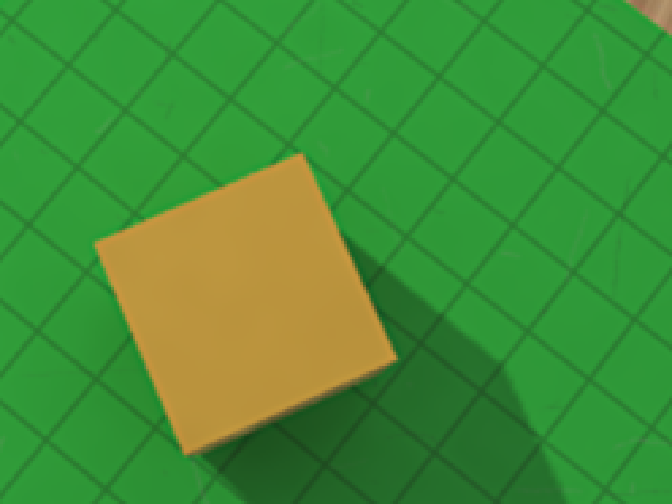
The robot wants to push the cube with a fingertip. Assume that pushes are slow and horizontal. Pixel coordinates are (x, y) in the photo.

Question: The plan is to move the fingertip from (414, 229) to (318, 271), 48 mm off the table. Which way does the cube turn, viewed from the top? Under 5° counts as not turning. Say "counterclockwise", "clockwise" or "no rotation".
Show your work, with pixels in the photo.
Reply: In the photo, it goes mostly left.
The center of mass is at (247, 313). Projected to the push's height, it's at (245, 304).
The push's line passes through the center of mass.
Pushing left, through the center of mass, slides it with almost no turn.
Answer: no rotation
